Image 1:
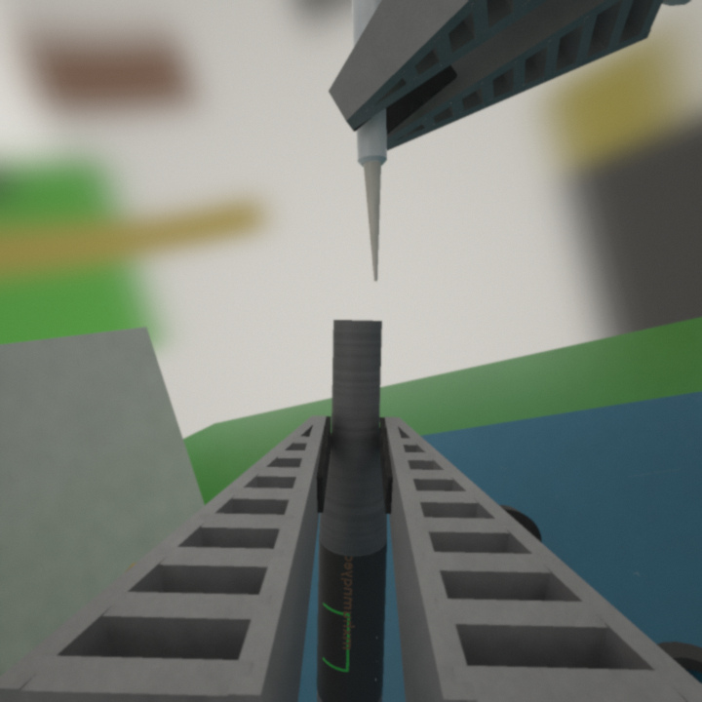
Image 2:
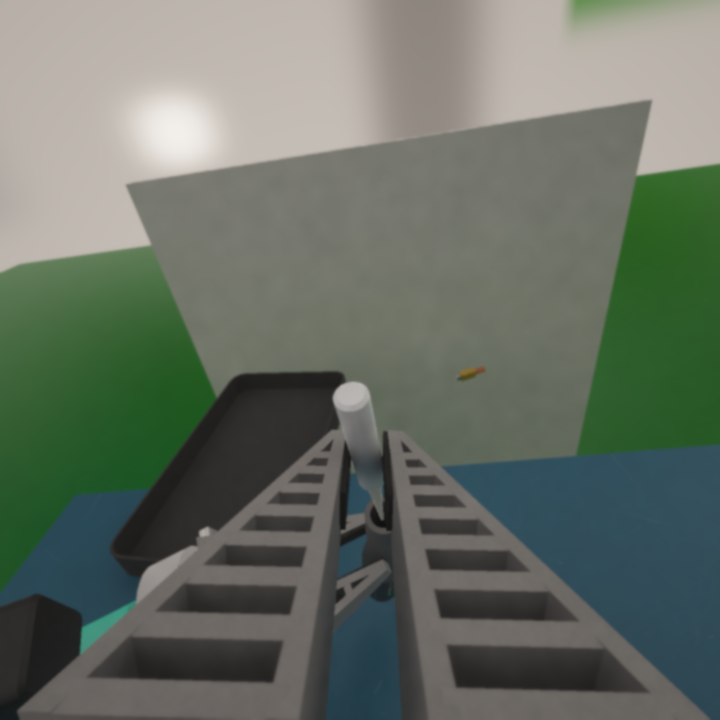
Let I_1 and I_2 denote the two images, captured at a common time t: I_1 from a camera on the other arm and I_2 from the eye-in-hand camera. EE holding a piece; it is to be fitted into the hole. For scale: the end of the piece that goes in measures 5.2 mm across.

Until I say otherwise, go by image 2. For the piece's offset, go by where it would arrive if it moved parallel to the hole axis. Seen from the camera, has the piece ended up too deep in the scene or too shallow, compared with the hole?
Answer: Too shallow

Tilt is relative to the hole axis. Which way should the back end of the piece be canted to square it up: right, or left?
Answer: It should be canted right.

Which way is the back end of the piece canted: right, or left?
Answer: It's canted left.
